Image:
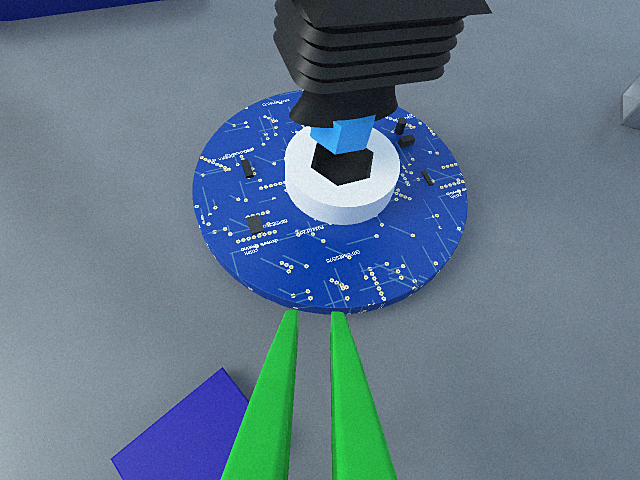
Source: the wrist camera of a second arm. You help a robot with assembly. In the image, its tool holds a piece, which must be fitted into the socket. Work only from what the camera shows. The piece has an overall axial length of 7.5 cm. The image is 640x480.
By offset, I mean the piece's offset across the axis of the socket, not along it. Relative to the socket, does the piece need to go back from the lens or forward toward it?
Forward toward the lens, 5.3 mm.

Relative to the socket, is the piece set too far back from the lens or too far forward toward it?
Too far back from the lens, 5.3 mm.

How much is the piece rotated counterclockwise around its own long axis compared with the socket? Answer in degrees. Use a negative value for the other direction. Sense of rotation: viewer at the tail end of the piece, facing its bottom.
0

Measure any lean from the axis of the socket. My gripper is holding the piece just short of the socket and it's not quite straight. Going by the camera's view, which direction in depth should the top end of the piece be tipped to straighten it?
Toward the camera

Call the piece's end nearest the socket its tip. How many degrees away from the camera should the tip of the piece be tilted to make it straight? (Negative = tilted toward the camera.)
2°
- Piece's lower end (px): (339, 132)
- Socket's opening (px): (342, 159)
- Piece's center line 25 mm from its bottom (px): (351, 85)
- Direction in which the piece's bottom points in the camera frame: [-0.12, 0.53, 0.84]
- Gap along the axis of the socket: 11.0 mm
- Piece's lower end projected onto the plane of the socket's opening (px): (337, 150)
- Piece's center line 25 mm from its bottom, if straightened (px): (346, 85)
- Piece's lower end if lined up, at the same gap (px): (345, 142)
